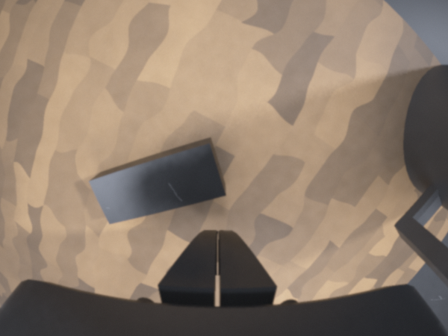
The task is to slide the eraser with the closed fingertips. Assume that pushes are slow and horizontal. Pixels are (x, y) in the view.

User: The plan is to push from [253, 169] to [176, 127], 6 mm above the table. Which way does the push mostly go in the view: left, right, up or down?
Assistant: left

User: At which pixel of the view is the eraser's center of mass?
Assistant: [156, 183]

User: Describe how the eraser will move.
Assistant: It slides, and turns counterclockwise by about 35° (seen from above).
